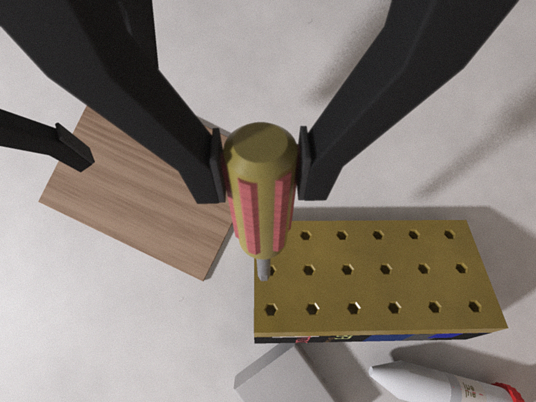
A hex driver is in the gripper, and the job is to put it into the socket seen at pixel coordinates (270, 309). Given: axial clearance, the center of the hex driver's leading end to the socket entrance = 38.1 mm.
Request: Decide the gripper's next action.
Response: Shift the hex driver 5 mm to the right and 10 mm toward the bottom of the picture. Then push it straight in.
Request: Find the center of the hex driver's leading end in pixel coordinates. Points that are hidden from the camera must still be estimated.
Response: (264, 275)
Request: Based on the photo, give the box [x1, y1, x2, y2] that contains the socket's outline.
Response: [265, 304, 276, 314]
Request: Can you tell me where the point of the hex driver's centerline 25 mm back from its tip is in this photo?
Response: (263, 259)
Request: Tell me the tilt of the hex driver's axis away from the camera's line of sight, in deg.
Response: 19
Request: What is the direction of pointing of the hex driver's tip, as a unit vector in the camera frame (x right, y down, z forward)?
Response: [0.00, 0.53, 0.85]
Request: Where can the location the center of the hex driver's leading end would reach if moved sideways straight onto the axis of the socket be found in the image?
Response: (273, 293)
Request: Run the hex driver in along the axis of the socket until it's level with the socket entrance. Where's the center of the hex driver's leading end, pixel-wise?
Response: (263, 293)
